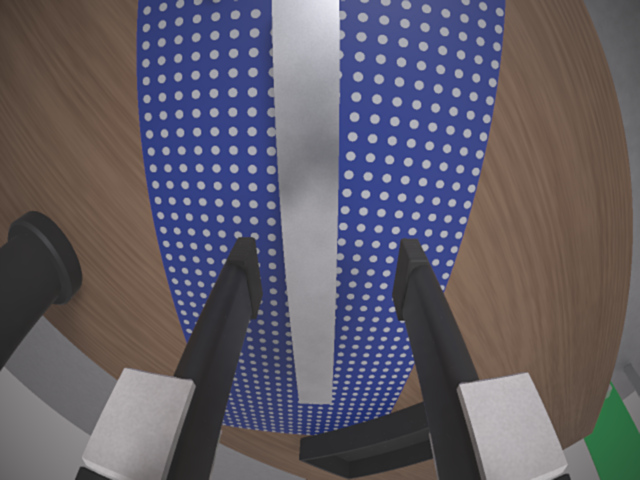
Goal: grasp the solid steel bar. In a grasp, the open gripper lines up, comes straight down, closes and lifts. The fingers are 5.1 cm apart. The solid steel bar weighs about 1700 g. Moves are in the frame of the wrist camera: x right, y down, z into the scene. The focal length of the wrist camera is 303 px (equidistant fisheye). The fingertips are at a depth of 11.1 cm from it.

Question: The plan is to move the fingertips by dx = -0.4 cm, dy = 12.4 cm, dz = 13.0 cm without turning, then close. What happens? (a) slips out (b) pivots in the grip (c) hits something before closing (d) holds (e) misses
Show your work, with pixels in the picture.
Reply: Open fingertips: (289, 393) and (347, 394)
Their height above the table: 1.7 cm
Way in: clear.
The fingers overlap it by 1.2 cm from their tips.
Width at the pads: 2.7 cm
Once gripped, the pads press on it head-on.
Weight: about 1700 g
Center of mass: (312, 258), 13.6 cm horizontally from the middle of where it's gripped
That's more twist than the pads can resist.
Answer: b
